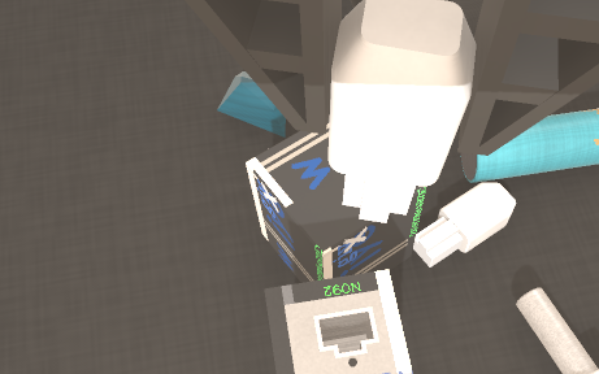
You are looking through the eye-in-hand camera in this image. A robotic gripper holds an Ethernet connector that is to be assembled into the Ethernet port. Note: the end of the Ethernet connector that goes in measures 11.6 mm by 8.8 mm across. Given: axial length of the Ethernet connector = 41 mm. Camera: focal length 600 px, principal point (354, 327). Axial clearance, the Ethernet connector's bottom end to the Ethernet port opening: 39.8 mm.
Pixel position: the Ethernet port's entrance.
(346, 329)
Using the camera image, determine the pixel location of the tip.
(376, 194)
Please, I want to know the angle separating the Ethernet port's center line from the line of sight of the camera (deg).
22°
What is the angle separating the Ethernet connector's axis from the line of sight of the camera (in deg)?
28°
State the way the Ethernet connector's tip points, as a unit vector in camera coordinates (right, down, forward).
[-0.06, 0.26, 0.96]
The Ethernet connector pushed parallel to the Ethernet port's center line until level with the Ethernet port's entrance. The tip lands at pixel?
(367, 289)
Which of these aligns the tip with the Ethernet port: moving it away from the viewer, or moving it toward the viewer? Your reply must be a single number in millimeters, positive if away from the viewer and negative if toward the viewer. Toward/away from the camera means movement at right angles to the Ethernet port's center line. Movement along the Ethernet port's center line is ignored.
-11
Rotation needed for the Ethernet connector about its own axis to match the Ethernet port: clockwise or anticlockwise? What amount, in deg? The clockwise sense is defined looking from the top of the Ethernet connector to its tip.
Anticlockwise, 18°
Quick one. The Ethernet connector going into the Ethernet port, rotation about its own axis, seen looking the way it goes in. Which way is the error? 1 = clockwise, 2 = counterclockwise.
1
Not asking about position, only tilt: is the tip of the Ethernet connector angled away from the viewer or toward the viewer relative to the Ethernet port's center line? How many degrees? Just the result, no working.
Away, 6°
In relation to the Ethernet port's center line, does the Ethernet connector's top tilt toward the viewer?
Yes
